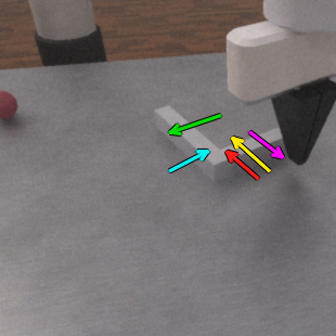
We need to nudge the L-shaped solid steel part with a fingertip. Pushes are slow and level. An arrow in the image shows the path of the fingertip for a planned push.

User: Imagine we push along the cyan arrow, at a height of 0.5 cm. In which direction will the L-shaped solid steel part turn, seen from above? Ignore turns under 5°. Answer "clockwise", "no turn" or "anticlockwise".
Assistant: no turn
